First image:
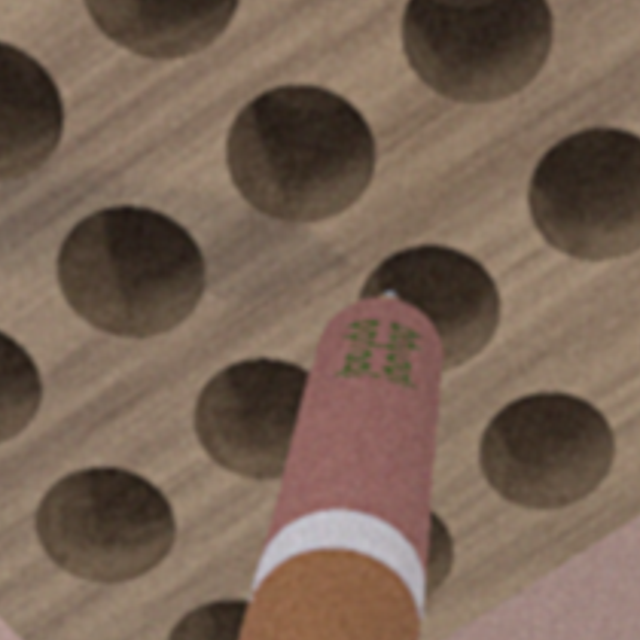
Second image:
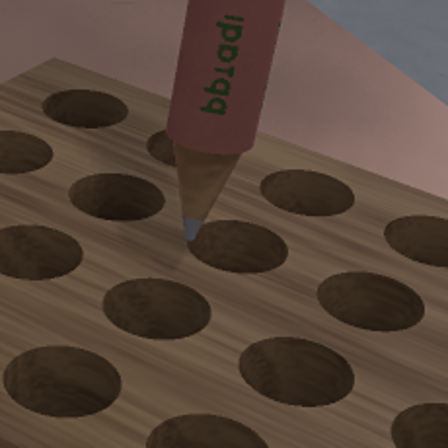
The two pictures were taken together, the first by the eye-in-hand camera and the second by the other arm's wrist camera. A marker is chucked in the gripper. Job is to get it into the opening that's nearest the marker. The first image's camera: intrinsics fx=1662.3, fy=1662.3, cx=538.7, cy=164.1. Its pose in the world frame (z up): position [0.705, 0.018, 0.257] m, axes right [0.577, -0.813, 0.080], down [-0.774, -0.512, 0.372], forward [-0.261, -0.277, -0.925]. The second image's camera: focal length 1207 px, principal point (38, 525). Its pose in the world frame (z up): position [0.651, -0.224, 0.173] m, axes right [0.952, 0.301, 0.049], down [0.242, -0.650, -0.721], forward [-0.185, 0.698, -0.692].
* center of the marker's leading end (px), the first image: (390, 297)
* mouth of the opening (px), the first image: (429, 309)
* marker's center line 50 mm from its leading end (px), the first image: (357, 485)
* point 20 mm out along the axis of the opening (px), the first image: (432, 381)
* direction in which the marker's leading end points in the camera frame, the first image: [-0.02, -0.30, 0.95]
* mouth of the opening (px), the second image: (156, 308)
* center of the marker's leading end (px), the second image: (189, 238)
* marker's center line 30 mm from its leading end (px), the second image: (223, 67)
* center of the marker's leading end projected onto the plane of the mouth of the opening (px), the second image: (181, 287)
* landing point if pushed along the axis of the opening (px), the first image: (390, 264)

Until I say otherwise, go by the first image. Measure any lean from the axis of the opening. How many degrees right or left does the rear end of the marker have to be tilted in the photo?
3° right.

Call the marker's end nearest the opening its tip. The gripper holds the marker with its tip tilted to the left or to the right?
The tip is tilted to the right.

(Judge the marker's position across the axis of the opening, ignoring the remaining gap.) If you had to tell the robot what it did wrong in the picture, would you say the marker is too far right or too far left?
I'd say it's too far left.

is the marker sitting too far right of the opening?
no

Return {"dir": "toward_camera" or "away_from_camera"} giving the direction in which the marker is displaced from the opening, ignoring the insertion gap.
{"dir": "toward_camera"}

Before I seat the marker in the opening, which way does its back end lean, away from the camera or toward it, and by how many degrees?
Toward the camera, by 4 degrees.
